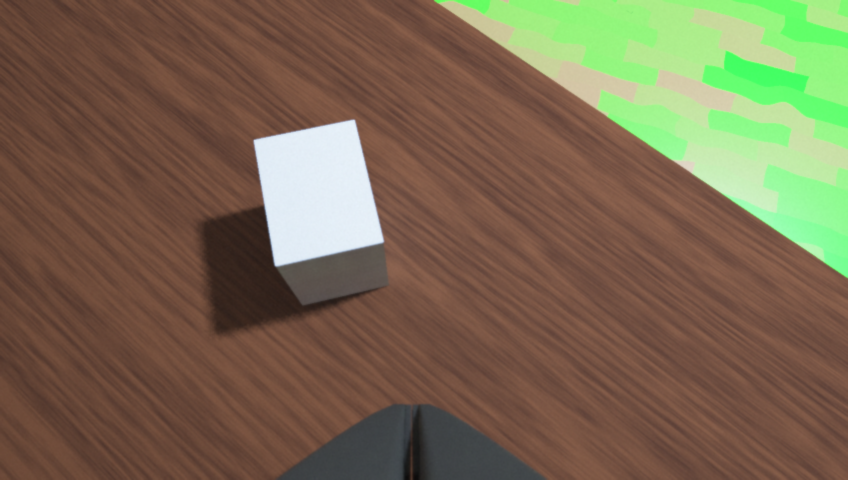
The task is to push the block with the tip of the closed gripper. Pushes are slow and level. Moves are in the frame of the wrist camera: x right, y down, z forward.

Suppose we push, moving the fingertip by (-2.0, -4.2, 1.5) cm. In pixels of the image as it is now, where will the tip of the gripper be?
(341, 250)

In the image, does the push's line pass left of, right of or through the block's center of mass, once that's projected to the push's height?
Through it

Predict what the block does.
It slides along with almost no turn.

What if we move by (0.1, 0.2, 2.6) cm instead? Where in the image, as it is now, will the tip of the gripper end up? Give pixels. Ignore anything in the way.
(415, 392)

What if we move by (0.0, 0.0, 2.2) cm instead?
(413, 391)
